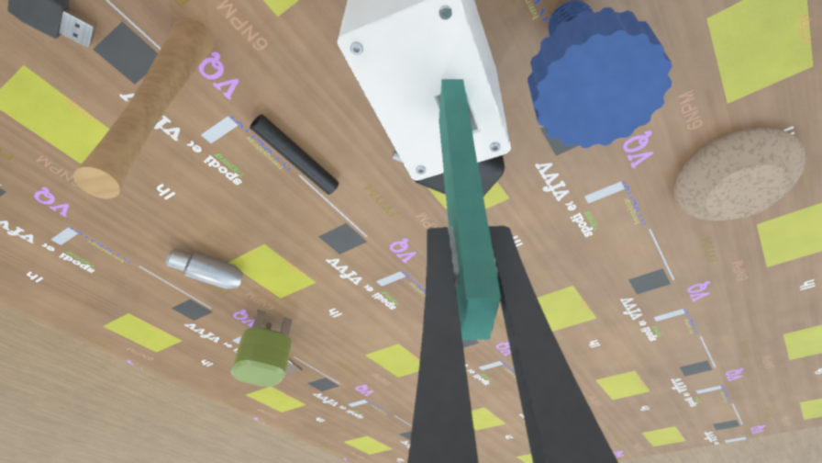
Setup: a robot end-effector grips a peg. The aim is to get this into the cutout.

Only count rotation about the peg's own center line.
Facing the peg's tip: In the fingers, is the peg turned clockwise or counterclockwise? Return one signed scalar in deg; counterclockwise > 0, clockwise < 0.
2
